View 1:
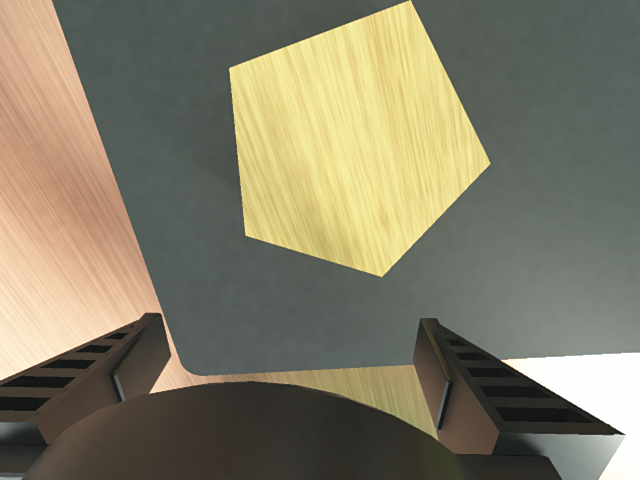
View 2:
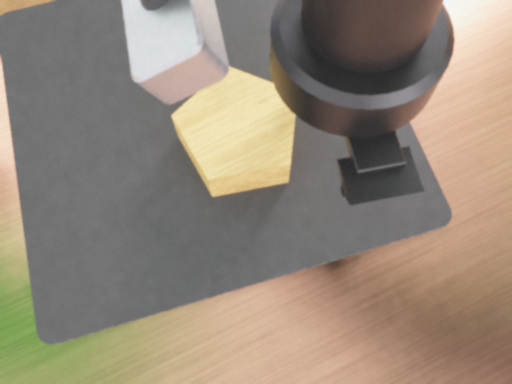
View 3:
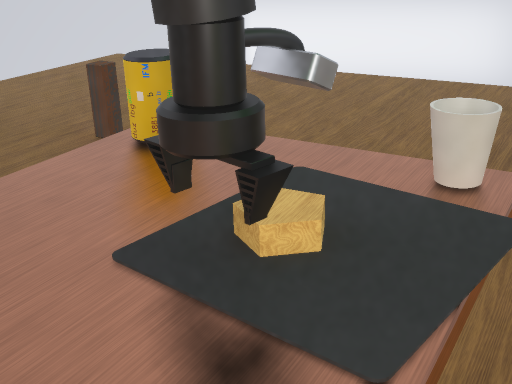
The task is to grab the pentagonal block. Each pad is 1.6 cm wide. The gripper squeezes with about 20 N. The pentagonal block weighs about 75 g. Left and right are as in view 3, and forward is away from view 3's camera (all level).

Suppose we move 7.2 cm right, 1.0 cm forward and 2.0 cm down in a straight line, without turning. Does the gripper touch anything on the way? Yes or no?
Yes
